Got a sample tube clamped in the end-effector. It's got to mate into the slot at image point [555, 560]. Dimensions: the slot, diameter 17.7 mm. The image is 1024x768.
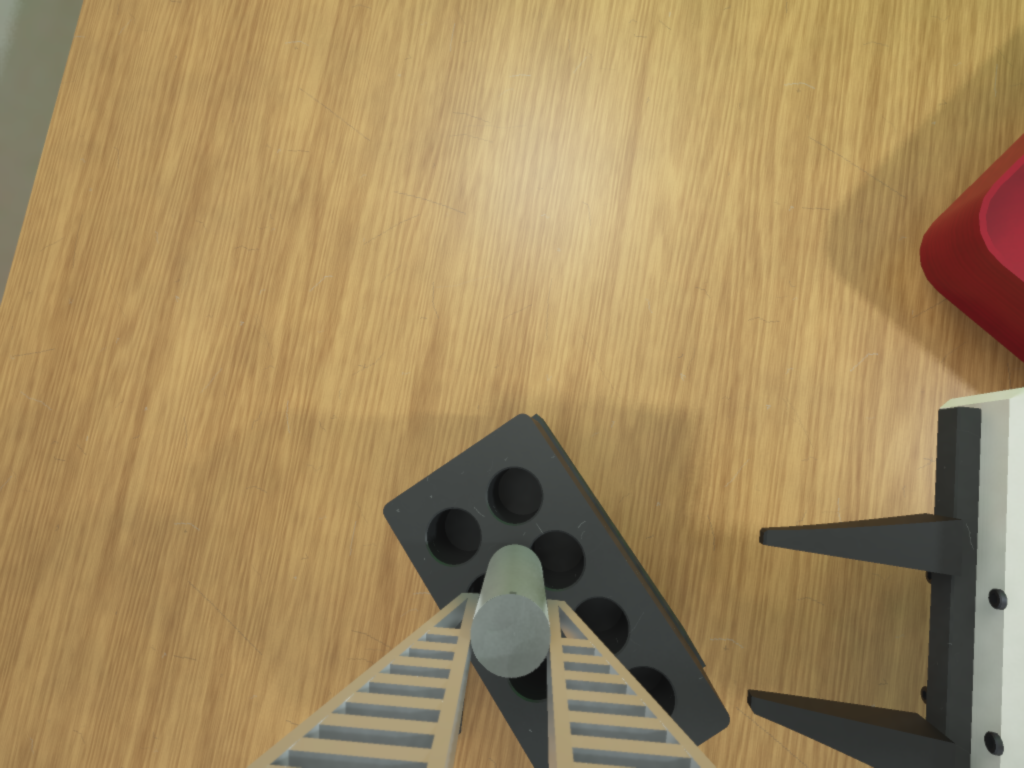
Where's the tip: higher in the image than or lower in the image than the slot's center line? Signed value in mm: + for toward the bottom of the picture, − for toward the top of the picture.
3

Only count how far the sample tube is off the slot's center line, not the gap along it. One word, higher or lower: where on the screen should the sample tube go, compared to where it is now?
higher

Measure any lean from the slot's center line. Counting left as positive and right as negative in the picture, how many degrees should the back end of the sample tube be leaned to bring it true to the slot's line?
5°

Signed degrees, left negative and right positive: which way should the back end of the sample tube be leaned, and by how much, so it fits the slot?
-5°

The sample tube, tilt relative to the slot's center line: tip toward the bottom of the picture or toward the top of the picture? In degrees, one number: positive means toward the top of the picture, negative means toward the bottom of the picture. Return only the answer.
1
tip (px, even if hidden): x=514, y=571
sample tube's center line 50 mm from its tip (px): x=511, y=623
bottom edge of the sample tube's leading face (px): x=514, y=597
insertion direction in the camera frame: [0.12, 0.12, 0.99]
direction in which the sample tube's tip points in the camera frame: [0.03, 0.11, 0.99]
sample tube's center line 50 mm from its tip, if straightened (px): x=490, y=618
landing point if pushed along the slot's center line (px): x=515, y=570
